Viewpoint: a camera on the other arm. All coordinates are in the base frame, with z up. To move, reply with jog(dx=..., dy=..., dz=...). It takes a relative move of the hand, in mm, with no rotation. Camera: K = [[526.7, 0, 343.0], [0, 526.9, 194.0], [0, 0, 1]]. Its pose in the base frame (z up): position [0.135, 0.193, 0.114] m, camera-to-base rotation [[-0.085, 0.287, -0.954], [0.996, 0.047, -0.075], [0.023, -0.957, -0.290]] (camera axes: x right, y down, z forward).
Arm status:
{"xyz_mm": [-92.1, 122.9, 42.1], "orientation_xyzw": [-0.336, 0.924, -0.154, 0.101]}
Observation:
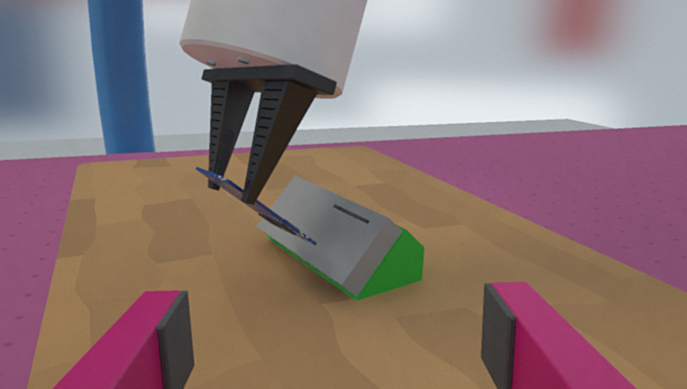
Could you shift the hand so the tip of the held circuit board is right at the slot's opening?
jog(dx=-8.4, dy=26.3, dz=10.8)
